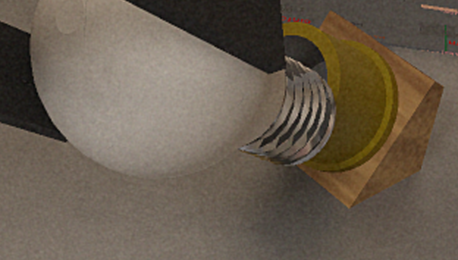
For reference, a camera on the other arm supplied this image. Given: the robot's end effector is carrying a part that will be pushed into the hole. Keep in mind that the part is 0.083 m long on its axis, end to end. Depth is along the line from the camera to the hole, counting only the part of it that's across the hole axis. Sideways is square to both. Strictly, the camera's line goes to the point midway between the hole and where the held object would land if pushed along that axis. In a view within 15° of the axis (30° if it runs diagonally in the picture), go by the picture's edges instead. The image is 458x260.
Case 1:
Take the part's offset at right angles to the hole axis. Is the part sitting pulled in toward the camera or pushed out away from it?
Pulled in toward the camera, 13 mm.
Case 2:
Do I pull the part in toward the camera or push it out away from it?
Push it out away from the camera, 13 mm.
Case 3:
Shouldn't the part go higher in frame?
Yes
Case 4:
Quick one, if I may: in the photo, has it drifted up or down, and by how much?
Down, 7 mm
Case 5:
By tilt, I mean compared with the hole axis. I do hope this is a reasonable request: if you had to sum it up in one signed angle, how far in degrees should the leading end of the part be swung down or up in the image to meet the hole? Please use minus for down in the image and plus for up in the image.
+3°
